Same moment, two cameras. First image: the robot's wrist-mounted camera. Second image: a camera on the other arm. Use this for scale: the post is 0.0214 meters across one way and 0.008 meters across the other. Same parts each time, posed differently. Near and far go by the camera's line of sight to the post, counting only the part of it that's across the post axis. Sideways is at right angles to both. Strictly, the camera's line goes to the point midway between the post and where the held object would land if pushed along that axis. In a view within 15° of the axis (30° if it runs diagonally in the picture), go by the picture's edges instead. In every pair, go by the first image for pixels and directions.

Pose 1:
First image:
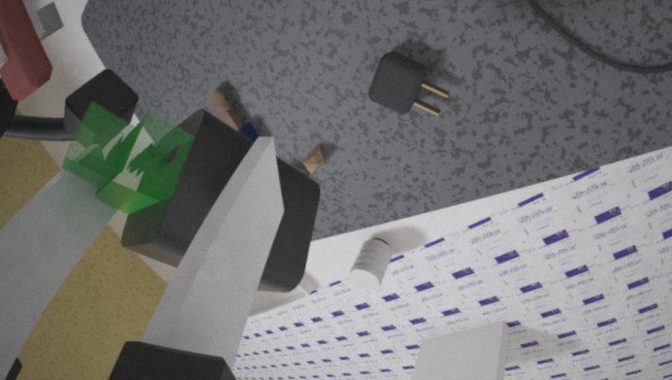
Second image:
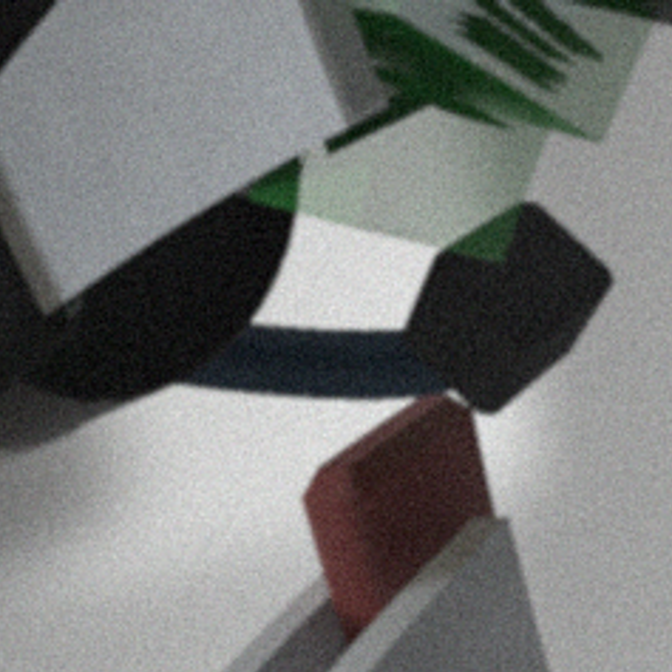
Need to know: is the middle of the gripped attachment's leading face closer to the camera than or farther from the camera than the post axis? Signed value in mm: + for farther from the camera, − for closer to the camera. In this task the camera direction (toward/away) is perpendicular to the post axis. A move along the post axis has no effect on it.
-1.0
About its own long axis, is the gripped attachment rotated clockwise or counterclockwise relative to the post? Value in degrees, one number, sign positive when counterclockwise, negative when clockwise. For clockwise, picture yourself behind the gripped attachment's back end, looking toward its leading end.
2
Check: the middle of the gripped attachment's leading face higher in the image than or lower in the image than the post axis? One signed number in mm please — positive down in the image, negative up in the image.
-2.8
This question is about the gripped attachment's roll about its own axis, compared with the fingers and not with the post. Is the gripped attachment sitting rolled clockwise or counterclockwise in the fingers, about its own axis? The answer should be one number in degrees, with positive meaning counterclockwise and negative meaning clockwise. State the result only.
8
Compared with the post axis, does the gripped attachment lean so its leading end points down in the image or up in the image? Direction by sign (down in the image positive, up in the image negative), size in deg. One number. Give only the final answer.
26
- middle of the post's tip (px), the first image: [35, 90]
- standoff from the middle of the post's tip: 16.6 mm

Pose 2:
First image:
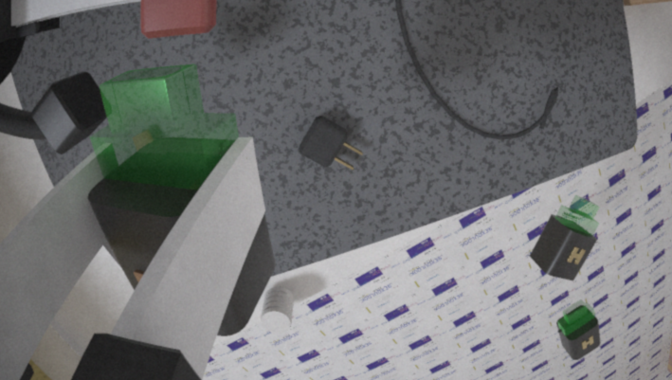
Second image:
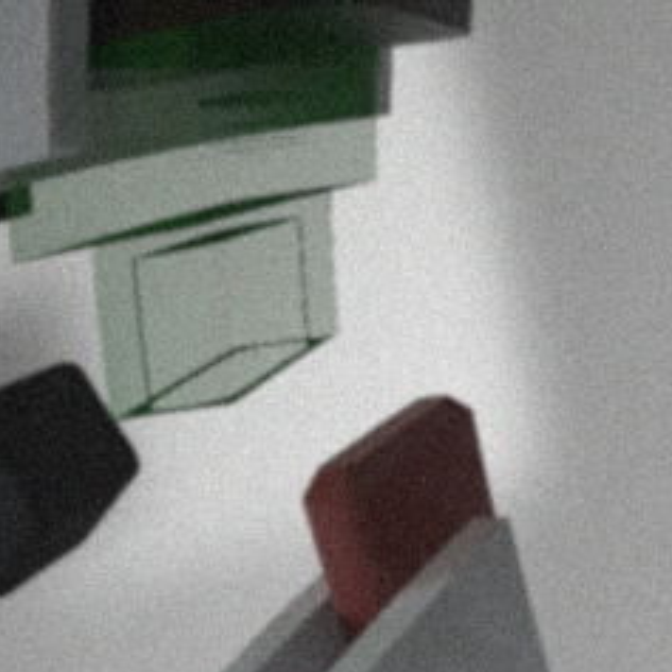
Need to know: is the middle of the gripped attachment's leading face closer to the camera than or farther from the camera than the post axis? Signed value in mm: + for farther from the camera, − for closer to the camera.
-9.0
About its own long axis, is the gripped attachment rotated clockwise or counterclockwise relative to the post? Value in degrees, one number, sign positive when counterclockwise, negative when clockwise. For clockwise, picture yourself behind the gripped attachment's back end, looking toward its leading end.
17
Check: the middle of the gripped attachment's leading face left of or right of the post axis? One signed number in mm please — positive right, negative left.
-9.4
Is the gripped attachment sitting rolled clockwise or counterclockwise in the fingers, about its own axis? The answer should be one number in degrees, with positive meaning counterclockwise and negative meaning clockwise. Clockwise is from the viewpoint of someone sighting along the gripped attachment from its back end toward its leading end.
8
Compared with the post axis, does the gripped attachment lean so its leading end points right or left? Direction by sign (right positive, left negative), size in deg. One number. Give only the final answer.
-6
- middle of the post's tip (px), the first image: [178, 35]
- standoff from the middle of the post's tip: 8.2 mm
